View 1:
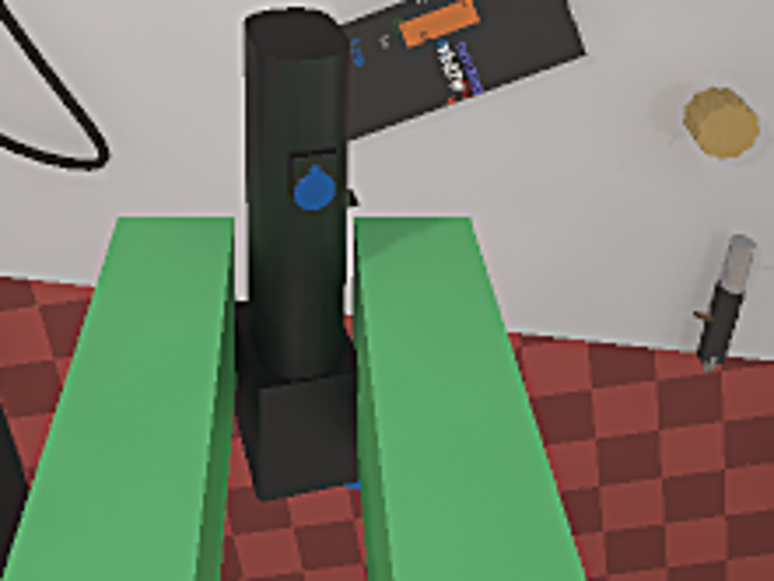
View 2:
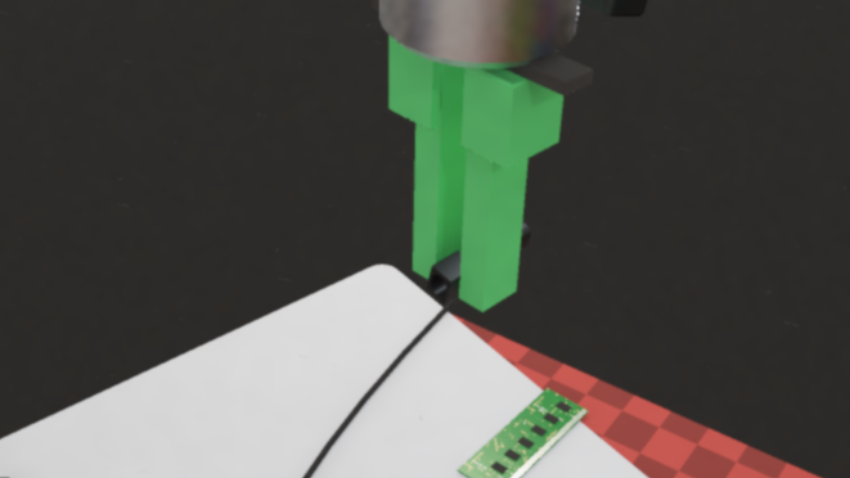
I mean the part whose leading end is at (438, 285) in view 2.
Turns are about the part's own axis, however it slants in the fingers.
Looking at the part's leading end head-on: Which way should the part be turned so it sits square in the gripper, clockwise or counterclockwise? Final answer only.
counterclockwise

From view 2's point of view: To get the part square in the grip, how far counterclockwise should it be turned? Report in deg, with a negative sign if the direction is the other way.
14.2

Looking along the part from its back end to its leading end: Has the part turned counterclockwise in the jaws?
yes

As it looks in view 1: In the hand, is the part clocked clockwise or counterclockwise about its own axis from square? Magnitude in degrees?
14.2° counterclockwise
